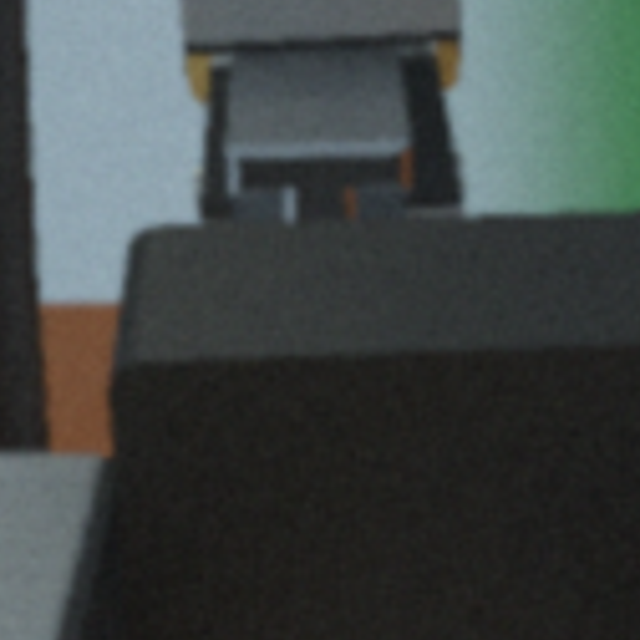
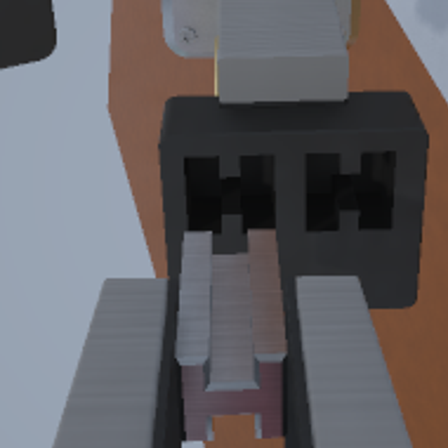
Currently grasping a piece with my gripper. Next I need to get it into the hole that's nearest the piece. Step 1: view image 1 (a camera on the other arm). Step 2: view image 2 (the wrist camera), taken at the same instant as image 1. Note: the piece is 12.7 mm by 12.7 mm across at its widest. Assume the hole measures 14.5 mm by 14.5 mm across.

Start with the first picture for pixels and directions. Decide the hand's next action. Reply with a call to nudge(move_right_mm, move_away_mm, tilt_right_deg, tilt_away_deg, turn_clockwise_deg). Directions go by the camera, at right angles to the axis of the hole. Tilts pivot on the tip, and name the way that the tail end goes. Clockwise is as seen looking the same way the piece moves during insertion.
nudge(-0.6, 0.0, 0, 0, 0)
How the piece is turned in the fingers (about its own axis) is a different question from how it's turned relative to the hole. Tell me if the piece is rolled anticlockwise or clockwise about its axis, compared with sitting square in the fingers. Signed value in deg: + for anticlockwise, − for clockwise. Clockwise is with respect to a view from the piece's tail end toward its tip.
1
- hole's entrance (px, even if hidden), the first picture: [318, 377]
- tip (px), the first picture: [321, 228]
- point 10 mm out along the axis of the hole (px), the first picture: [315, 298]
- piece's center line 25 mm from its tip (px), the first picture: [314, 90]
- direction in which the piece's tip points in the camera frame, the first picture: [0.07, 0.46, -0.89]
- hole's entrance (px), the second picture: [230, 196]
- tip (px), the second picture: [231, 266]
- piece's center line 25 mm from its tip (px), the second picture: [232, 380]
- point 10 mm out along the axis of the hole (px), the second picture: [230, 227]
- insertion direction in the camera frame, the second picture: [-0.05, -0.46, 0.88]
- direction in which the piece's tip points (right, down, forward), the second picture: [-0.05, -0.46, 0.88]
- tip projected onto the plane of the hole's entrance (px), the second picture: [230, 199]
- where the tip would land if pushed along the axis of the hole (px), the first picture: [328, 376]
